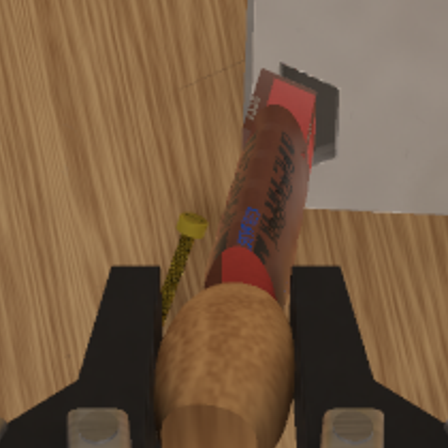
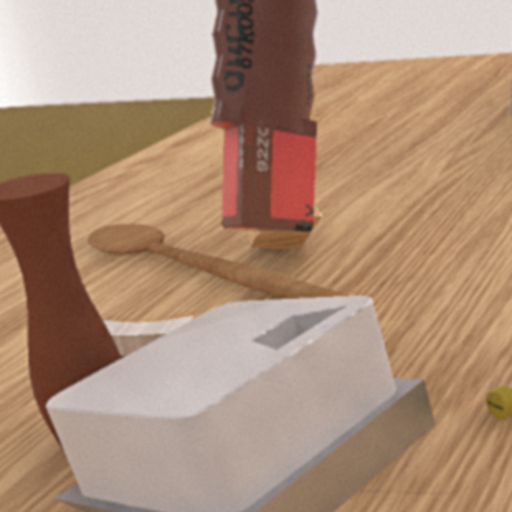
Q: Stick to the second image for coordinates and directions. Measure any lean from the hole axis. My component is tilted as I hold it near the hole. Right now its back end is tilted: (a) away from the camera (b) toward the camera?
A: a
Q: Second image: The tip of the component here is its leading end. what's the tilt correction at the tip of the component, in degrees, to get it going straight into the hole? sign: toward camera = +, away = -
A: -12°
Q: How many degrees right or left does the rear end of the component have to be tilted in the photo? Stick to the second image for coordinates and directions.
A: 19° left.
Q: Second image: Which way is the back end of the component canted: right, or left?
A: It's canted right.
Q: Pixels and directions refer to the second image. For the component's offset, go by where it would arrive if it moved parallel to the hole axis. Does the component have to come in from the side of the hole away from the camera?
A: No
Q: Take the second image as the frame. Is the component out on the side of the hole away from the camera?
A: No
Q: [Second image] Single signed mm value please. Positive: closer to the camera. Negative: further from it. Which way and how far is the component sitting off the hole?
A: 5.7
